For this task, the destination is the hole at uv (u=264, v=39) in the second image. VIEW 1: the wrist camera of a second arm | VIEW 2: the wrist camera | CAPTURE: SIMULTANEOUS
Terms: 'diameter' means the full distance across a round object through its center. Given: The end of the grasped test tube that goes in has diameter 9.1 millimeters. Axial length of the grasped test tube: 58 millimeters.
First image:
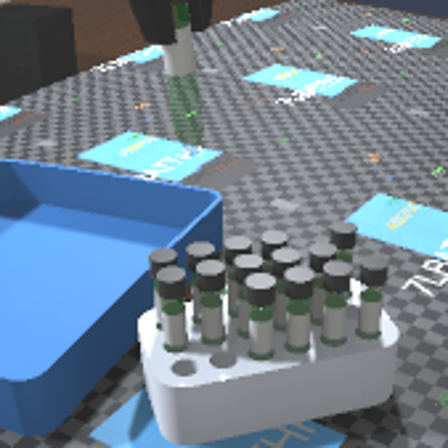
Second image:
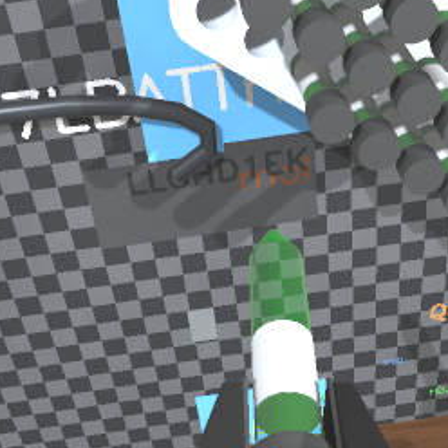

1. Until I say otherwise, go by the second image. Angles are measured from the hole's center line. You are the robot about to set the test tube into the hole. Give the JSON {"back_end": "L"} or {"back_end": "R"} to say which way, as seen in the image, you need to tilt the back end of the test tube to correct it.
{"back_end": "R"}

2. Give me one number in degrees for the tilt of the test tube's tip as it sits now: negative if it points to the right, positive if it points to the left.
-5°

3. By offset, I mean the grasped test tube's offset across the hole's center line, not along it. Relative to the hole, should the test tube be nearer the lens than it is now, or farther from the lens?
Farther

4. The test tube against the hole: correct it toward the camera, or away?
away

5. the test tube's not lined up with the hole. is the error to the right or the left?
to the left

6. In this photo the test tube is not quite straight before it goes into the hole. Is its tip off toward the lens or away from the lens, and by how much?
Away from the lens, 3°
